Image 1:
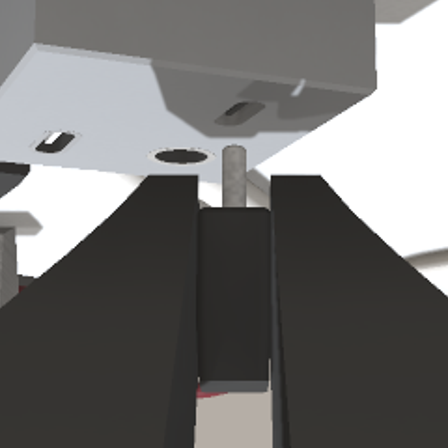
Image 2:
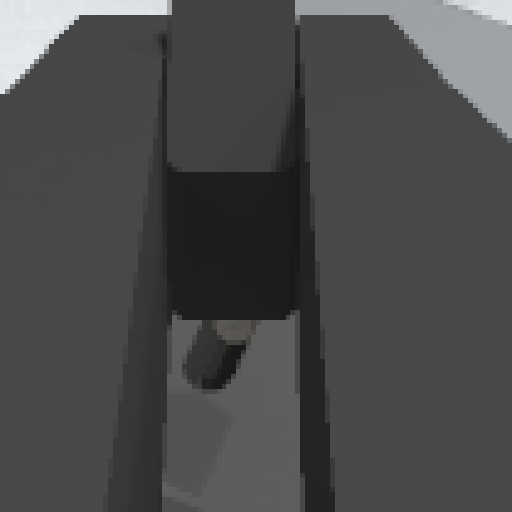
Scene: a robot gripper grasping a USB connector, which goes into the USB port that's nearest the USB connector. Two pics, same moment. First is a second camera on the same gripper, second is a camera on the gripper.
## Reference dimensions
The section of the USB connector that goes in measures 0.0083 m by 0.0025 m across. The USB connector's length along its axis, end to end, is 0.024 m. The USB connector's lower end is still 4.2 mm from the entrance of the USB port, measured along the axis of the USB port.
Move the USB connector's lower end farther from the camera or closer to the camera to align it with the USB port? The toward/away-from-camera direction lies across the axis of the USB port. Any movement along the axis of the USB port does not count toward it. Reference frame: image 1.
closer
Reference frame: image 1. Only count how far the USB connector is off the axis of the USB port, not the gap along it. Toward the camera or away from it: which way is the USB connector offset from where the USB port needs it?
Away
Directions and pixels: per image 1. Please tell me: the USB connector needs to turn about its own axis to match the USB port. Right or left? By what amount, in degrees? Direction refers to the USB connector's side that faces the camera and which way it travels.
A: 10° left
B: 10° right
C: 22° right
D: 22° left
C
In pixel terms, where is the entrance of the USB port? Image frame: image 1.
(239, 114)
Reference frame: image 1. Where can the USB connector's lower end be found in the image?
(234, 155)
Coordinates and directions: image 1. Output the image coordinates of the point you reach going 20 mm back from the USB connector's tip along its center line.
(234, 344)
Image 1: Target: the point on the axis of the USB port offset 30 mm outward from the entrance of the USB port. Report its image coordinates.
(239, 401)
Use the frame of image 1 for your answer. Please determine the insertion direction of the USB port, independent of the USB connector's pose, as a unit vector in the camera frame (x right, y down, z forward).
[0.00, -0.96, 0.28]
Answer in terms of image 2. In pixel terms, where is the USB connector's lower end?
(234, 283)
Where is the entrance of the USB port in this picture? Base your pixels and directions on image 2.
(227, 328)
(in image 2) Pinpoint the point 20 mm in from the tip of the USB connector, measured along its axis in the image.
(232, 118)
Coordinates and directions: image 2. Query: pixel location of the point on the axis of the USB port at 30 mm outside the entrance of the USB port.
(222, 80)
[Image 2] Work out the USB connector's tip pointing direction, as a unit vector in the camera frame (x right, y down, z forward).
[0.00, 0.56, 0.83]
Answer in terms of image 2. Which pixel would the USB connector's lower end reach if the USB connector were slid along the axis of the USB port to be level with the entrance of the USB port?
(235, 313)
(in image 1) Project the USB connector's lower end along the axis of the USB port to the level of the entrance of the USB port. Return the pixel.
(234, 117)
